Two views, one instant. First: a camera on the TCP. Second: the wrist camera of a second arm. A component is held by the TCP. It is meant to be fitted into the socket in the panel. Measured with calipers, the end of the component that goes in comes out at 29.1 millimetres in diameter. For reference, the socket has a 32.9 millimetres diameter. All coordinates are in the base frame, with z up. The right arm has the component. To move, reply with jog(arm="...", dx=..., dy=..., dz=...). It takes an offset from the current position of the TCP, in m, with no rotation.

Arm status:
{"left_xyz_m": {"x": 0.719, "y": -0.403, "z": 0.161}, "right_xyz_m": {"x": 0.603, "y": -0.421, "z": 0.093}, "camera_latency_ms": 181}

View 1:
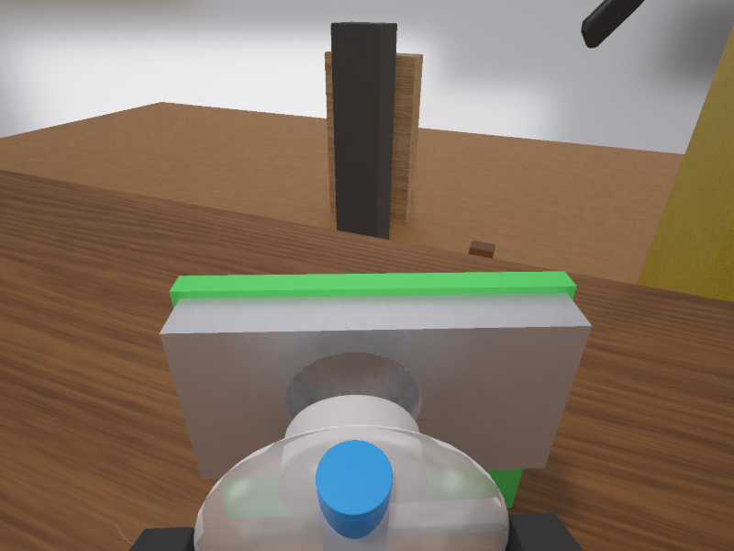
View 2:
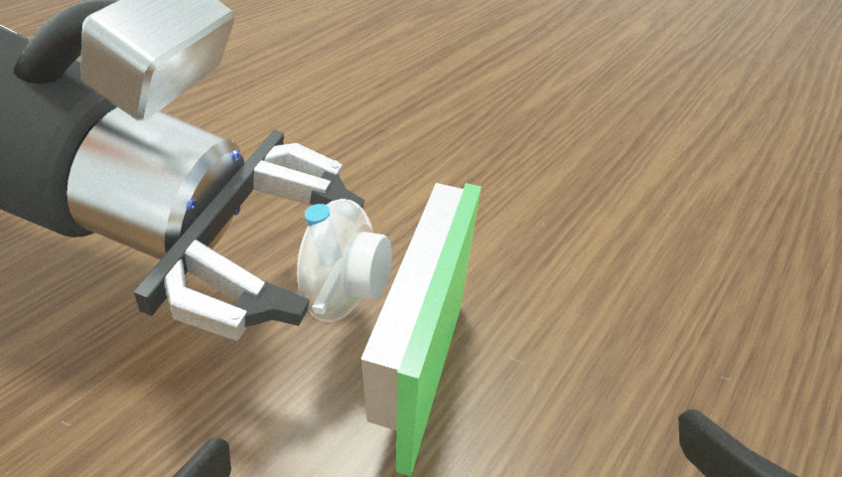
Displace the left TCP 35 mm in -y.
jog(arm="left", dx=0.000, dy=-0.035, dz=0.000)
